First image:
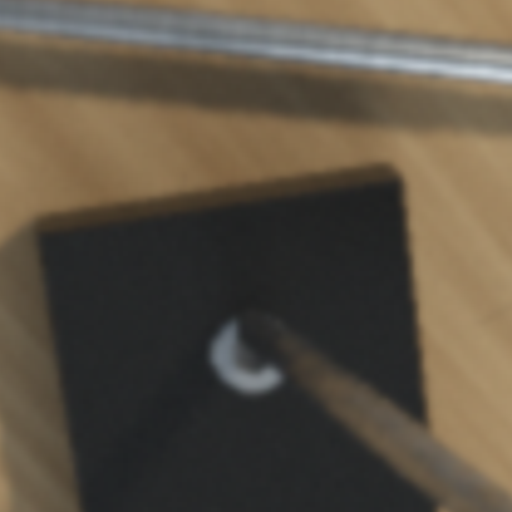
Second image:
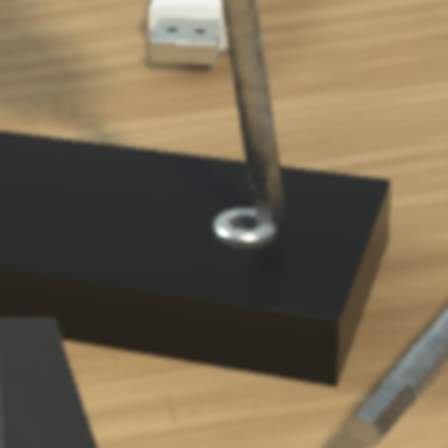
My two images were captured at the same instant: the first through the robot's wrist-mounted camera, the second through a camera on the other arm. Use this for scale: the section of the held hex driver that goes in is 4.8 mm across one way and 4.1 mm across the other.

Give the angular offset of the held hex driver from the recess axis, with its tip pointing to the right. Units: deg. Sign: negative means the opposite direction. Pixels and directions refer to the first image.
-14

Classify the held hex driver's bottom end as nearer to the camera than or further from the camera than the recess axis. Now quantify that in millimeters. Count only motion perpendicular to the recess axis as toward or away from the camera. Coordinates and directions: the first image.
4 mm nearer

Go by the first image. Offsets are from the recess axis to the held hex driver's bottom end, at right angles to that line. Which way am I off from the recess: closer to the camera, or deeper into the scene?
Closer to the camera.

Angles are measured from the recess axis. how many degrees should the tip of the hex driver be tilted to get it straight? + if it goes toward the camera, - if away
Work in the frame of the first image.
-6°

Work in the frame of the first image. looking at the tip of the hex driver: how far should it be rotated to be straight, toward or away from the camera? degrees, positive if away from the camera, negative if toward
+6°

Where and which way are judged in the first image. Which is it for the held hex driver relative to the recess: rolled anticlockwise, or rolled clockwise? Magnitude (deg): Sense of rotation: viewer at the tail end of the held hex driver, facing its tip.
Unclear from this view: probably between 28° clockwise and 0°. I'd look again from closer, or from another side.
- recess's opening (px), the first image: (253, 354)
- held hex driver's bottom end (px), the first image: (251, 326)
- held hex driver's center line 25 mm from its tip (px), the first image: (335, 391)
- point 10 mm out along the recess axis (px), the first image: (261, 378)
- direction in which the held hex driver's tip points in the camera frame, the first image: [-0.26, -0.32, 0.91]
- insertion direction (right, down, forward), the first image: [0.00, -0.30, 0.95]
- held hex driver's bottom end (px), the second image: (270, 216)
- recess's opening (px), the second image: (245, 222)
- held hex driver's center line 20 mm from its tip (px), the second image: (255, 111)
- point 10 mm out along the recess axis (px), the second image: (245, 162)
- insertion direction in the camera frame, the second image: [0.08, 0.92, 0.39]
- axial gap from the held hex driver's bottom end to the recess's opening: 2 mm
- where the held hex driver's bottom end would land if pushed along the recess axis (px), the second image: (270, 226)
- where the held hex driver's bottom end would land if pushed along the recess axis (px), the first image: (250, 323)

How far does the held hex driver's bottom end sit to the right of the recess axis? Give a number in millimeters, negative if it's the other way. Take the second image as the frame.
4

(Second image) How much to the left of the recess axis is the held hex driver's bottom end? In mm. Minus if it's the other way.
-4
